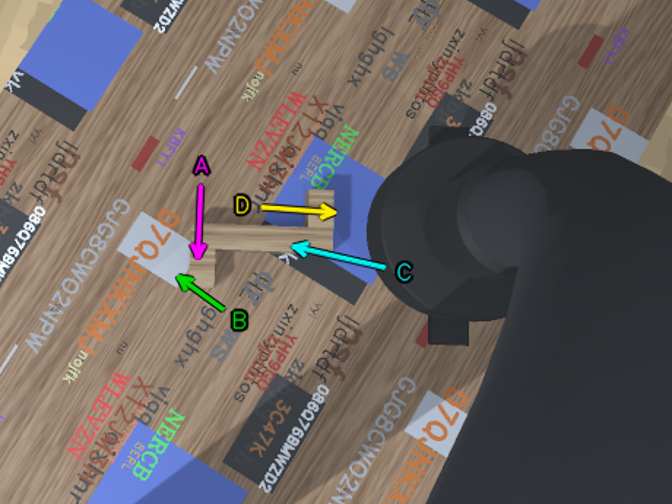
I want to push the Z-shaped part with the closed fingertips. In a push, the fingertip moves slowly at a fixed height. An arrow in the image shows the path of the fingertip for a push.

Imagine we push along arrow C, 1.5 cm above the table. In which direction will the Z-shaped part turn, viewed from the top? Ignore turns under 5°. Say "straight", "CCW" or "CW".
straight
